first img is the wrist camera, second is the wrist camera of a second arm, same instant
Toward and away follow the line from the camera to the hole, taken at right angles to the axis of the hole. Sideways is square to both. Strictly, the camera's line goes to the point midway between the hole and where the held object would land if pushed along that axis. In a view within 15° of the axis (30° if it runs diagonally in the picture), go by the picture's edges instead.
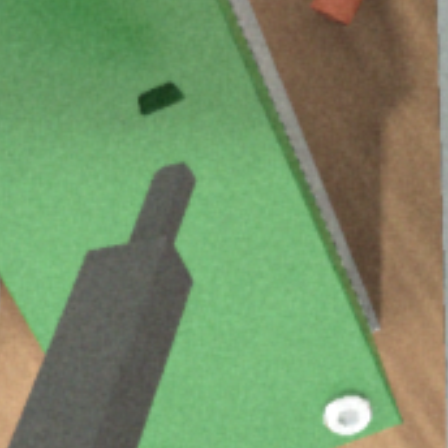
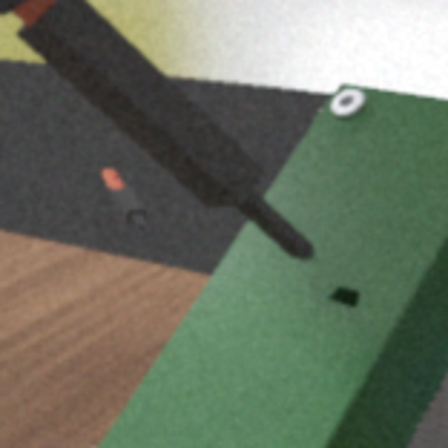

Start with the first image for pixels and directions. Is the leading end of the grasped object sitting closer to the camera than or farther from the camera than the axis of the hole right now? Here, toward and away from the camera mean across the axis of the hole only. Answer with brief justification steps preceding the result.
The first image: leading end at (176, 169), hole at (159, 98)
The second image: leading end at (307, 255), hole at (345, 296)
Let g be the gap along the axis, d the offset away from the first image's camera, and s the offset to the right in the first image
s ≈ 0.1 mm
In the first image it looks 7.2 mm out along the axis: 0.48 g + 0.87 d = 7.2
In the second image it looks 7.5 mm out along the axis: 0.64 g - 0.28 d - 0.72 s = 7.5
Solving: g = 12.4 mm, d = 1.4 mm
Answer: Farther
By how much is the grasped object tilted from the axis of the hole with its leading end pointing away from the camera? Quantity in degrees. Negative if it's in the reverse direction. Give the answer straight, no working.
-5
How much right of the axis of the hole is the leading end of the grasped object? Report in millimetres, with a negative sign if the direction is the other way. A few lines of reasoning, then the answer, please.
Leading end at (176, 169), hole at (159, 98)
Gap along the axis ≈ 12.4 mm
Pushed straight in, it lands at (162, 109)
Its miss has a component of 1.1 px right
Scale that way ≈ 9.59 px/mm
Offset = 1.1 / 9.59 = 0.1 mm
Answer: +0.1
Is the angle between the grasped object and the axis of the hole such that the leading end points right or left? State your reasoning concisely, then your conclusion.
Leading end at (176, 169)
30 mm back along its center line: (96, 383)
If it were straight, that would be at (216, 348)
The difference has a component of 125.2 px left
At about 11.61 px/mm, that's 125.2 / 11.61 = 10.8 mm
Its rear end leans asin(10.8 / 30) = 21° that way, so its leading end points right
Answer: Right
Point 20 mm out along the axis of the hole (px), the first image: (181, 197)
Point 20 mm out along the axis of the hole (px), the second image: (292, 215)
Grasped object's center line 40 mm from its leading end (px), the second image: (96, 59)
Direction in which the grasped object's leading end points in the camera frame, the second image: [0.69, 0.61, 0.38]
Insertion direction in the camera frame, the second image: [0.45, 0.59, 0.67]
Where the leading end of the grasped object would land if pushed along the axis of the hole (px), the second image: (340, 303)
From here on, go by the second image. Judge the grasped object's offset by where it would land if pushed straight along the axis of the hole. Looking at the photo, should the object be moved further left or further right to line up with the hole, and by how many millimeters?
Further right, 1.3 mm
